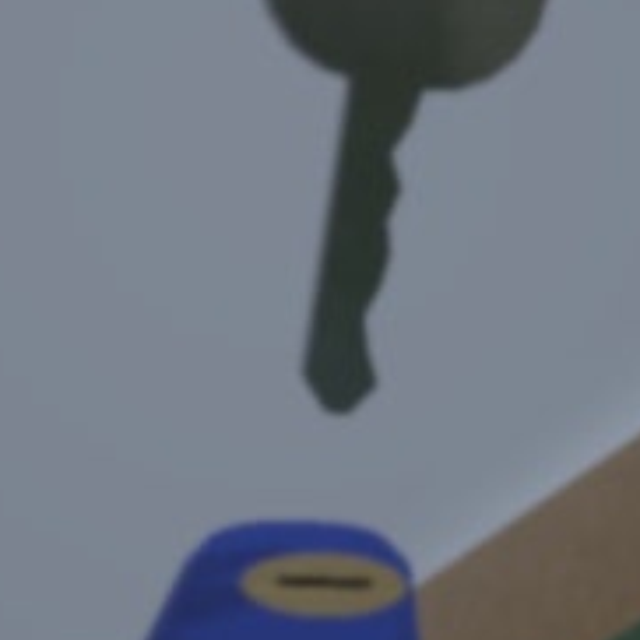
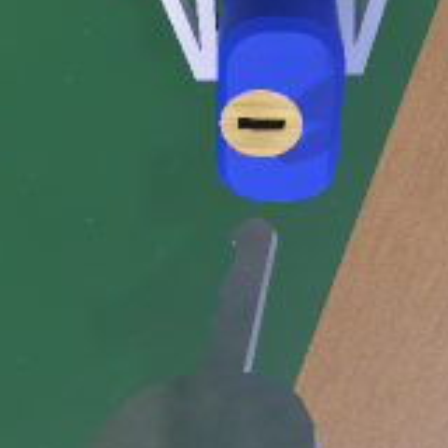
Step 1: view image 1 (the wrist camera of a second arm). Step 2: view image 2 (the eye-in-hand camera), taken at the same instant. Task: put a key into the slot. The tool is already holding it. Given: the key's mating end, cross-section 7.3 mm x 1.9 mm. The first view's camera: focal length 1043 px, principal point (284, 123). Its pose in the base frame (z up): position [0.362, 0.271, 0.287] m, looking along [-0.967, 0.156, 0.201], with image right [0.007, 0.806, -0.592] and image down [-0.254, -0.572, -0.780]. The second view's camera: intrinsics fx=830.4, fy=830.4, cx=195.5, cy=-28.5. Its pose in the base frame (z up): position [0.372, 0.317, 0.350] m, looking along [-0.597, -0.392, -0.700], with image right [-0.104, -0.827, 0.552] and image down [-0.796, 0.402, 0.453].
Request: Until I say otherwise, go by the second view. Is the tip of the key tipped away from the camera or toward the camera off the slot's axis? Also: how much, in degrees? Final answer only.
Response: 4 degrees away

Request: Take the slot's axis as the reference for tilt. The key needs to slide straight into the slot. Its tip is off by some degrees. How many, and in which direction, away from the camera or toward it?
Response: 4 degrees, away from the camera.

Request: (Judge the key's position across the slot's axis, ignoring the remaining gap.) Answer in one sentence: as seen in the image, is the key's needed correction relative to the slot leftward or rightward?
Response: Its needed correction is rightward.

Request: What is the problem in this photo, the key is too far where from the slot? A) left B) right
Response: A

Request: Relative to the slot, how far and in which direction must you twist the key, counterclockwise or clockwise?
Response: Twist it 19° clockwise.

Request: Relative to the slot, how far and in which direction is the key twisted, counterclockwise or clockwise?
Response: It's twisted 19° counterclockwise.

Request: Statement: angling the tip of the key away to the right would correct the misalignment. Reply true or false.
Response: false

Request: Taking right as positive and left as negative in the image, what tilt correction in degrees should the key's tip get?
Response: -9°

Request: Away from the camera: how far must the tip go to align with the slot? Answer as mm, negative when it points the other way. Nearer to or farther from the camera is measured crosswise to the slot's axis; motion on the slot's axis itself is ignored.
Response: -10.3
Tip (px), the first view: (334, 411)
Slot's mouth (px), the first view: (323, 583)
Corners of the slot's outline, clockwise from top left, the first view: (277, 576), (370, 579), (370, 589), (275, 586)
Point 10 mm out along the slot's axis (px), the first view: (323, 456)
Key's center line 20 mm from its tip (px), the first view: (369, 194)
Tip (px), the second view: (256, 223)
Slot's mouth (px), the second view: (261, 124)
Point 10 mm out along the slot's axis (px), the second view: (261, 164)
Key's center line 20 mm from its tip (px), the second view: (232, 320)
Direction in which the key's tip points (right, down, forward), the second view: [0.22, -0.38, 0.90]
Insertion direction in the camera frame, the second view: [0.07, -0.44, 0.90]
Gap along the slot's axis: 11.5 mm
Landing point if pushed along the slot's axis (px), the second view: (256, 174)
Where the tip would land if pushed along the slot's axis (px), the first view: (334, 540)

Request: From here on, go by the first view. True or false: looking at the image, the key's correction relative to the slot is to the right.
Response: False

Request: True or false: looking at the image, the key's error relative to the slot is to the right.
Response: True

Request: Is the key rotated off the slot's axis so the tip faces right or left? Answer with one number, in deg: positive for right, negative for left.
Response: -9

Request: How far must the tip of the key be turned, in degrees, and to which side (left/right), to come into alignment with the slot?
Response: 9 degrees, right
